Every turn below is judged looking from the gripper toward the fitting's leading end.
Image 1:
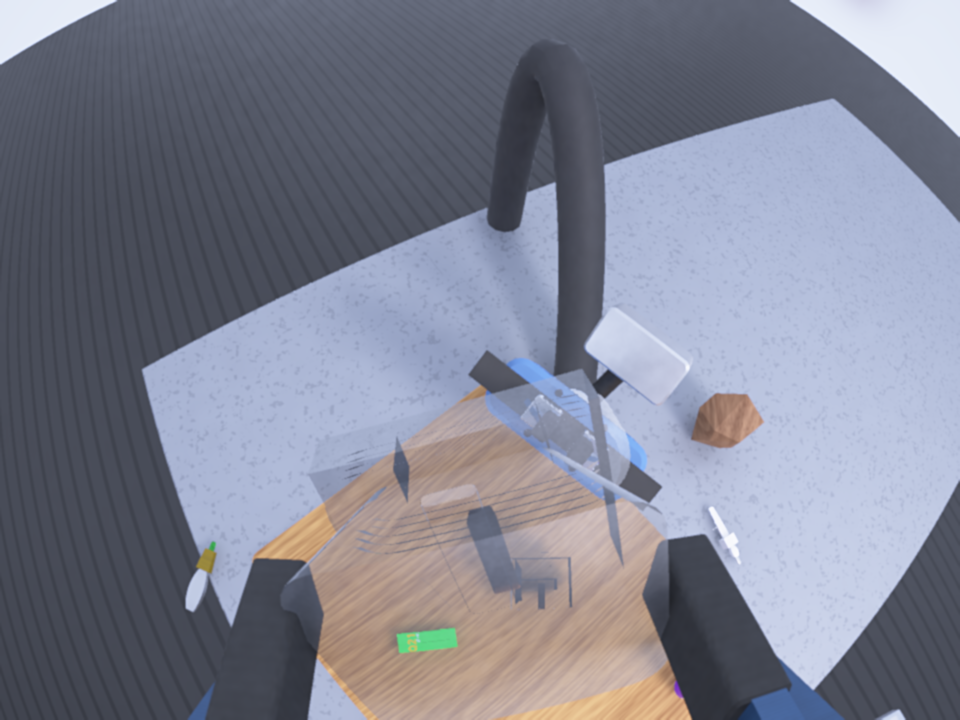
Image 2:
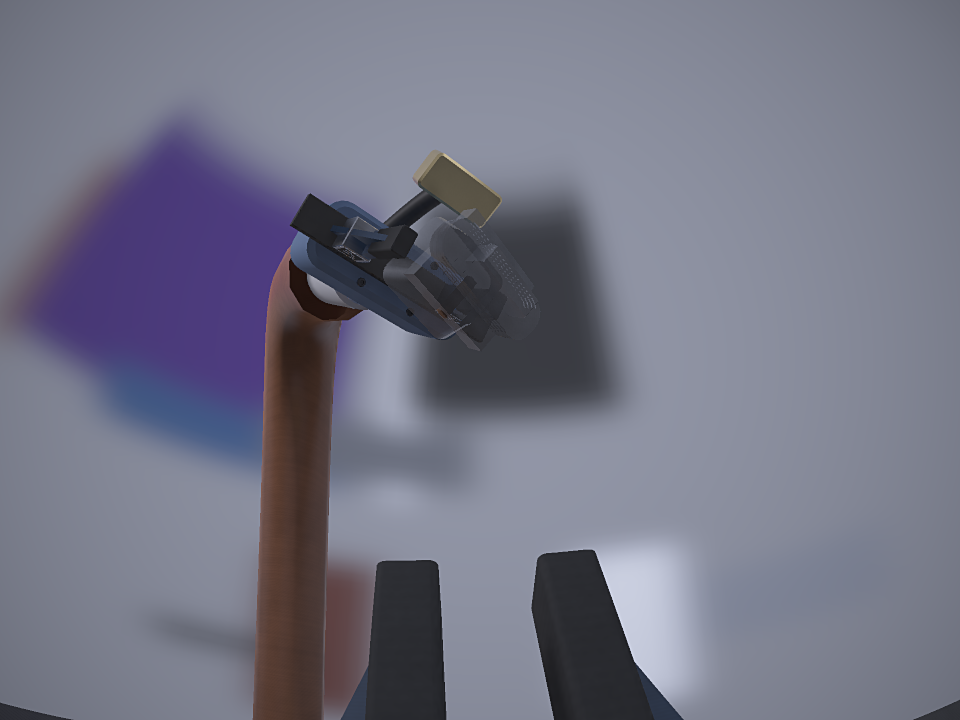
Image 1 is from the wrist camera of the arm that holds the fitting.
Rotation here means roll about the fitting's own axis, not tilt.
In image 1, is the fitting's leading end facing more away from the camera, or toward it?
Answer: Away

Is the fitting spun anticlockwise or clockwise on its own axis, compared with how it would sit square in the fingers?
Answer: Anticlockwise
